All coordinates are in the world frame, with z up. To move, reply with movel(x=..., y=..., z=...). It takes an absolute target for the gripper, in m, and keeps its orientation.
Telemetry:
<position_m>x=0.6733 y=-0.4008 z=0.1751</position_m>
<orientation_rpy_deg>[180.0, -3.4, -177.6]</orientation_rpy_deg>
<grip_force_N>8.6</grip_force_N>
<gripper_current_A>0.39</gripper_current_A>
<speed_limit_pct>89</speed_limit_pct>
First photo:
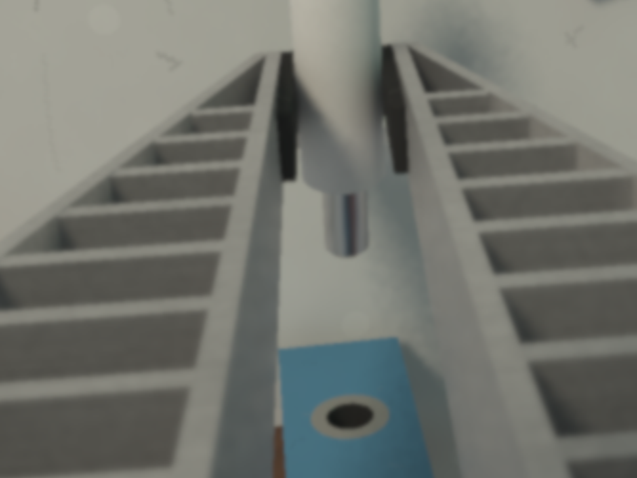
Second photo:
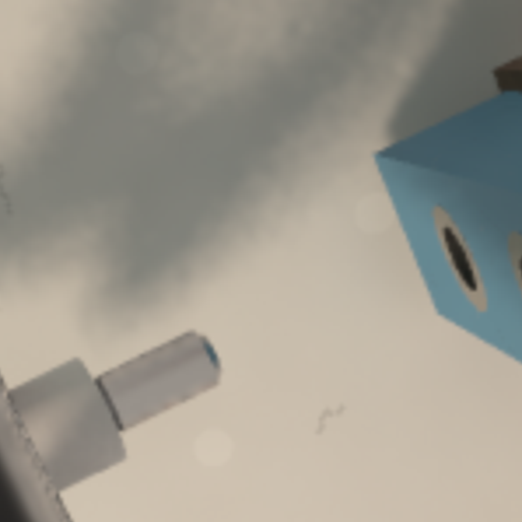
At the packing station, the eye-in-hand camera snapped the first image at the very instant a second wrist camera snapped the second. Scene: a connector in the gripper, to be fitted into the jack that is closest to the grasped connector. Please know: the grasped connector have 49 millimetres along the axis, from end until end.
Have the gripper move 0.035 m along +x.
movel(x=0.7083, y=-0.4008, z=0.1751)
